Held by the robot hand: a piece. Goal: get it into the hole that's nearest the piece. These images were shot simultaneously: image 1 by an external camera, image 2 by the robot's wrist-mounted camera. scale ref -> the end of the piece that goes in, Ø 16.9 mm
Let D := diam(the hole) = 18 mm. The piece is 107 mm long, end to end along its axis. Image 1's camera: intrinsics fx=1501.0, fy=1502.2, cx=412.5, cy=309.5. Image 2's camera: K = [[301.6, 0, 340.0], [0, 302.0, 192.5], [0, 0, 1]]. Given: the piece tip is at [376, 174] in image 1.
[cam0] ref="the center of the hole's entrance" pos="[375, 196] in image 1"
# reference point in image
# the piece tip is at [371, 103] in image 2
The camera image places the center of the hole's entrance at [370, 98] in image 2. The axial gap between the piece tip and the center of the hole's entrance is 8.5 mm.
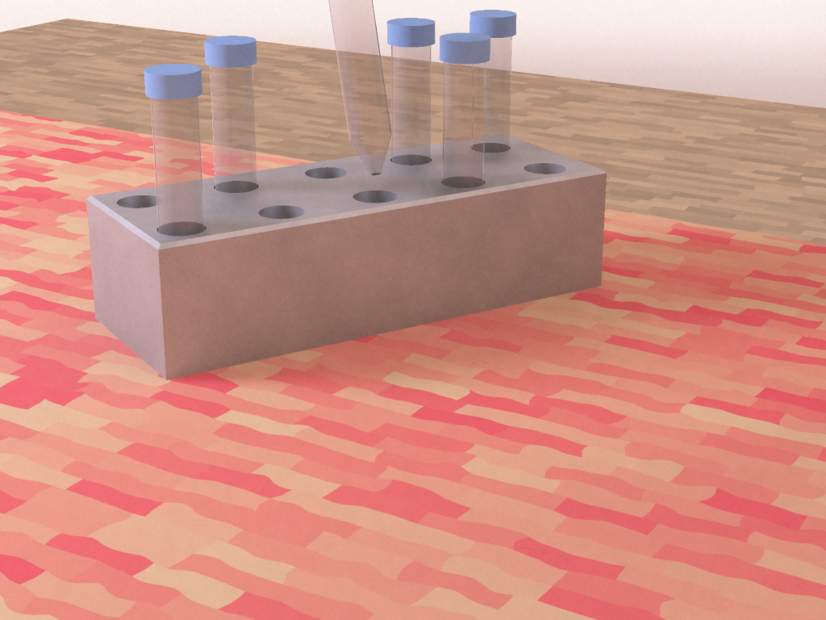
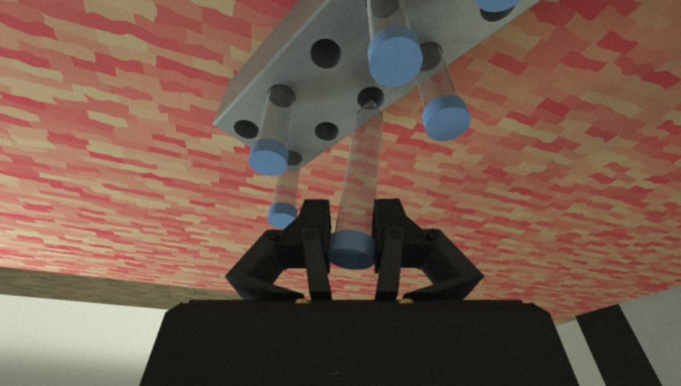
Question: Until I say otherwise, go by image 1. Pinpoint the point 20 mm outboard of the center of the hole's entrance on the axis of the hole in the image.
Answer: [375, 147]

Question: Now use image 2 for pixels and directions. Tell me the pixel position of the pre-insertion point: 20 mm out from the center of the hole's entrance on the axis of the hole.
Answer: [372, 118]

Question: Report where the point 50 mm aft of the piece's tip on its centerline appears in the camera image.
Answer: [363, 160]

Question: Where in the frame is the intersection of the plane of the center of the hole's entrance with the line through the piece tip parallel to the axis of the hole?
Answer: [370, 94]

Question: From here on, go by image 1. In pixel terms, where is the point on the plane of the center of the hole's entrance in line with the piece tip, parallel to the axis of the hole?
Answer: [376, 194]

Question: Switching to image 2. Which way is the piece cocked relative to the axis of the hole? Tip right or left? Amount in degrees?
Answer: Right, 8 degrees

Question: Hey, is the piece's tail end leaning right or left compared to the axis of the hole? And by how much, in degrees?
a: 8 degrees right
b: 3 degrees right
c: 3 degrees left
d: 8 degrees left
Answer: d

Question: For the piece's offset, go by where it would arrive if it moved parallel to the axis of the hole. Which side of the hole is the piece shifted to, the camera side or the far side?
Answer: The camera side, 3 mm.
